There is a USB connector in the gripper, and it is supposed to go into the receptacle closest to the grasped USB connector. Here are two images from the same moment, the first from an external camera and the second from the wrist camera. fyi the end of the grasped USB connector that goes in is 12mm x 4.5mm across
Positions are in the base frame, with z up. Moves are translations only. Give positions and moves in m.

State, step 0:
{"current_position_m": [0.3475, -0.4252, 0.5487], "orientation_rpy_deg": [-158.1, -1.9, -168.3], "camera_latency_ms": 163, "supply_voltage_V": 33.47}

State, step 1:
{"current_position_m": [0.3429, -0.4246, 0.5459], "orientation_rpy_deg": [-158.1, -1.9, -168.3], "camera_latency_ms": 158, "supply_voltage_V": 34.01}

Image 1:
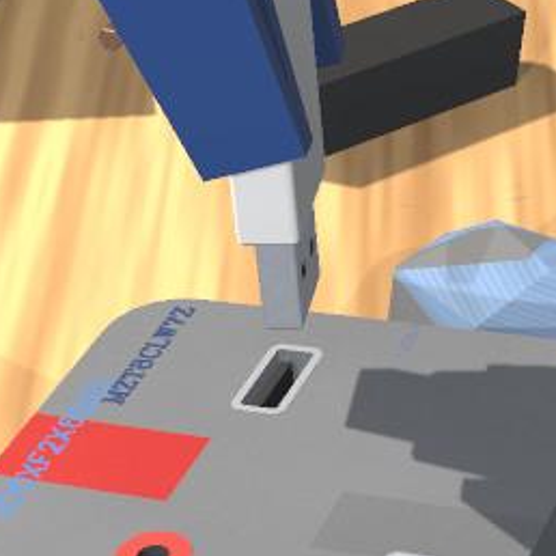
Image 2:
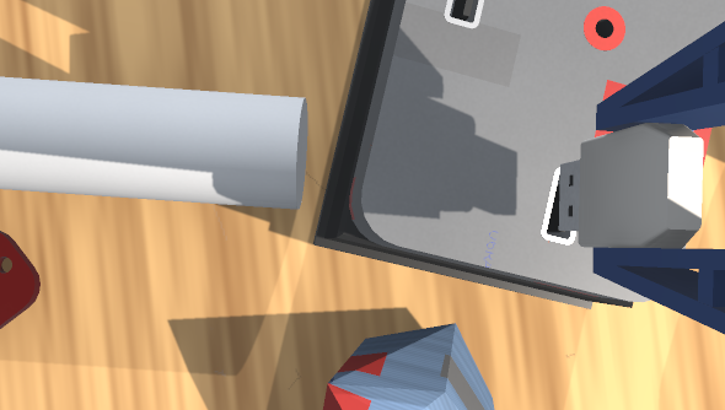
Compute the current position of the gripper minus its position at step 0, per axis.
[-0.0046, 0.0006, -0.0028]

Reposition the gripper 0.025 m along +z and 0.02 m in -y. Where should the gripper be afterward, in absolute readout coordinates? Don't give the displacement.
[0.3429, -0.4446, 0.5709]
